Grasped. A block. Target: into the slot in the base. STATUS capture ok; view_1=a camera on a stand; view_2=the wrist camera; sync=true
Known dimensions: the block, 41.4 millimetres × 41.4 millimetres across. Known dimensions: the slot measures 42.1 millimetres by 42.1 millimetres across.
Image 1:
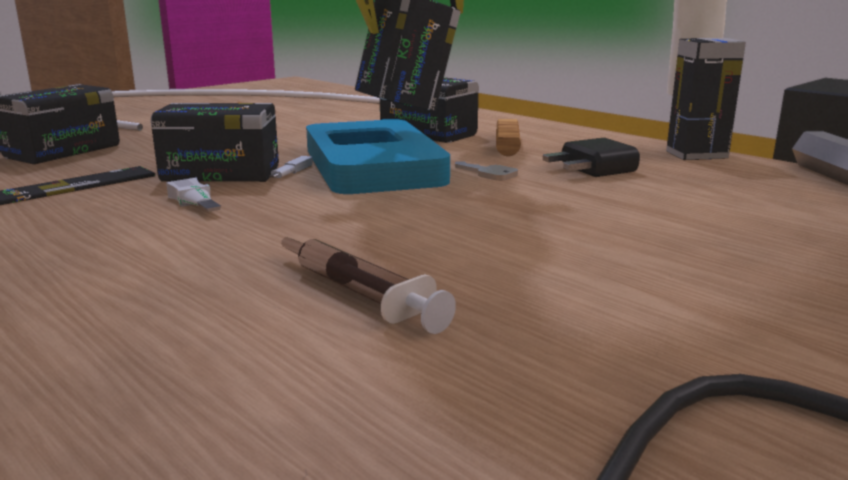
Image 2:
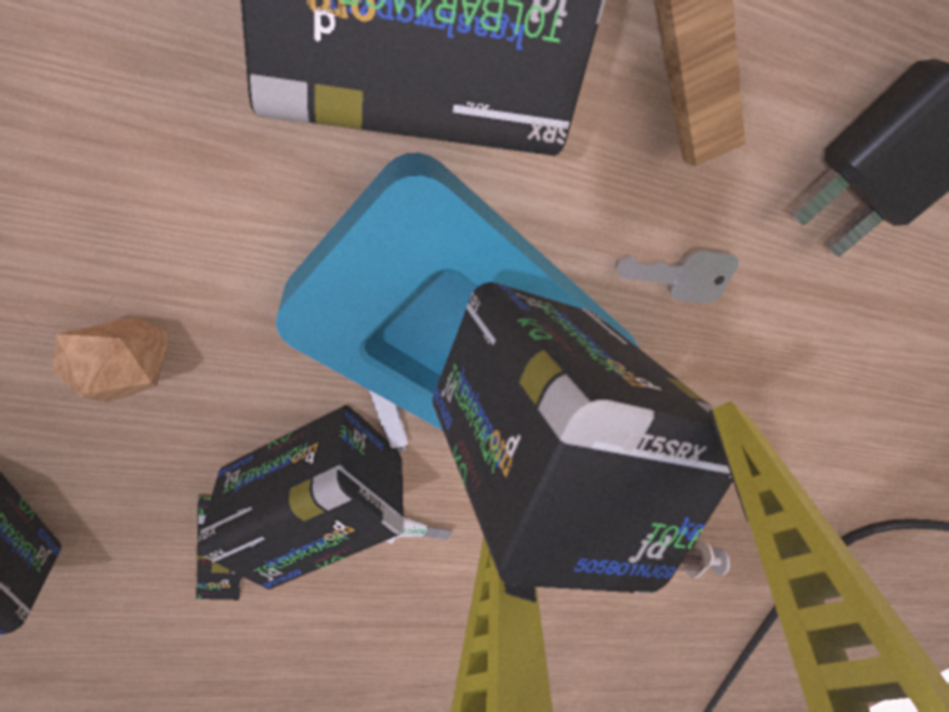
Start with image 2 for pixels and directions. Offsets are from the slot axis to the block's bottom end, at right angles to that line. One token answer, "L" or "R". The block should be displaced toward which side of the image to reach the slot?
L

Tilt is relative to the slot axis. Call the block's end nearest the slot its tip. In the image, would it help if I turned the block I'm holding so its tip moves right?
Yes

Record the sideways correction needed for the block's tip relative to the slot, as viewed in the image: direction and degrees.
Right, 11°

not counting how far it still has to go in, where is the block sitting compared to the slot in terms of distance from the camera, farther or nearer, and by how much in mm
nearer, 7.5 mm

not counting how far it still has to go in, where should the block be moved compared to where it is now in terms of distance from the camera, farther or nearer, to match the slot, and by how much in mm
farther, 7.5 mm

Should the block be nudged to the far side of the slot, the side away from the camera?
Yes

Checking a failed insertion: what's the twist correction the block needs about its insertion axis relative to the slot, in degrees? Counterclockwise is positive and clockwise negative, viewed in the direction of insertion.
-21°

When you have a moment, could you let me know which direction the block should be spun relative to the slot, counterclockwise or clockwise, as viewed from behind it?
Clockwise

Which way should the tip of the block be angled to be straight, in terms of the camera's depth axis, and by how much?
Toward the camera, 12°

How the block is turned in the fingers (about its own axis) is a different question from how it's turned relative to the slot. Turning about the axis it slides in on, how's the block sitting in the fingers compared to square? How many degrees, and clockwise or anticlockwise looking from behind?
22 degrees anticlockwise
